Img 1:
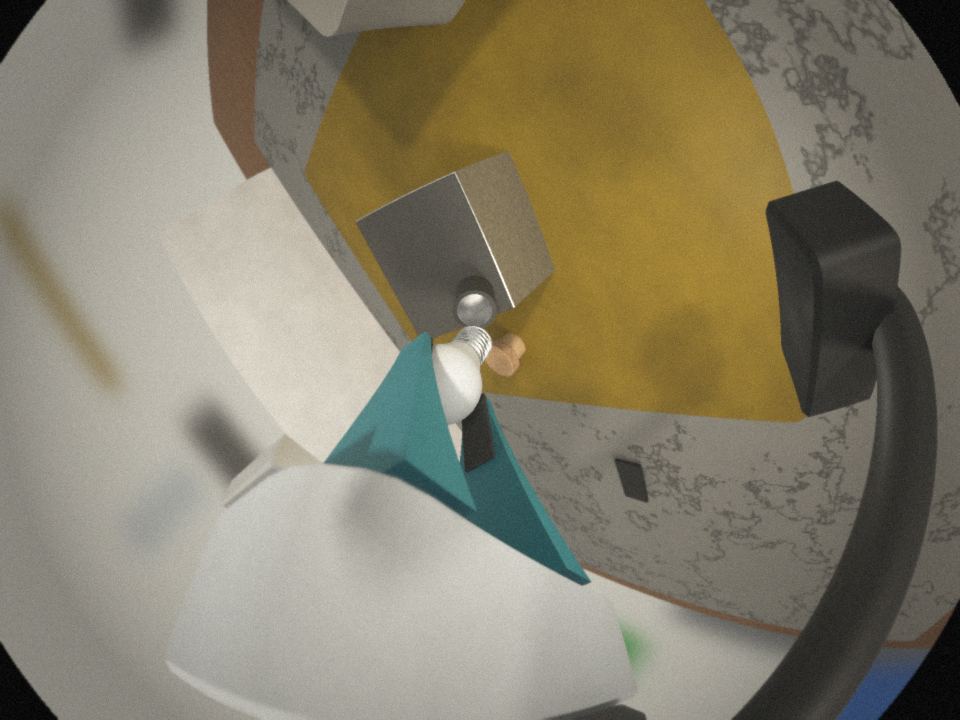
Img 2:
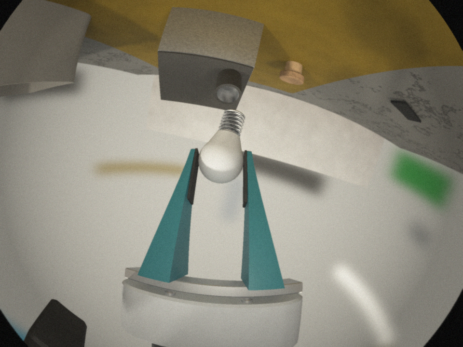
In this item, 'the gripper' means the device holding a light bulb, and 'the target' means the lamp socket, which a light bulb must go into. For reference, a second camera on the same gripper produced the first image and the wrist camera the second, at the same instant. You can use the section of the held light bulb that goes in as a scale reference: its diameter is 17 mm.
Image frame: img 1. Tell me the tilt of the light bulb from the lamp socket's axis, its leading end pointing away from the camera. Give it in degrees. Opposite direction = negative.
-1
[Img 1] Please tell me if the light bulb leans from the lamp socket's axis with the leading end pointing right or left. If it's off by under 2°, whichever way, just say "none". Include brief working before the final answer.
Leading end at (475, 341)
30 mm back along its center line: (448, 375)
If it were straight, that would be at (475, 378)
The difference has a component of 27.4 px left
At about 2.54 px/mm, that's 27.4 / 2.54 = 10.8 mm
Its rear end leans asin(10.8 / 30) = 21° that way, so its leading end points right
Answer: right
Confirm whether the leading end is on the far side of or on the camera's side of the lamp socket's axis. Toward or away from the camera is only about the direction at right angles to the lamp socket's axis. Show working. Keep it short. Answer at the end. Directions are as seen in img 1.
Img 1: leading end at (475, 341), lamp socket at (474, 310)
Img 2: leading end at (234, 114), lamp socket at (227, 94)
Let g be the gap along the axis, d the offset away from img 1's camera, and s the offset to the right in img 1
s ≈ 0.9 mm
In img 1 it looks 14.0 mm out along the axis: 0.41 g + 0.91 d - 0.01 s = 14.0
In img 2 it looks 14.4 mm out along the axis: 0.64 g + 0.43 d - 0.64 s = 14.4
Solving: g = 18.7 mm, d = 7.0 mm
Answer: far side
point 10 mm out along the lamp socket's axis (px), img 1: (474, 319)
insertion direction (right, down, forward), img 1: [0.03, -0.52, 0.86]
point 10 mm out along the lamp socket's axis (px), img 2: (227, 102)
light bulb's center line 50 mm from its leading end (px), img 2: (215, 179)
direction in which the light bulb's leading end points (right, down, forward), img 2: [0.27, -0.96, 0.10]
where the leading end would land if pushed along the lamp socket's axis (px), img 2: (235, 98)
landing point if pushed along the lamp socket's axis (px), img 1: (476, 323)
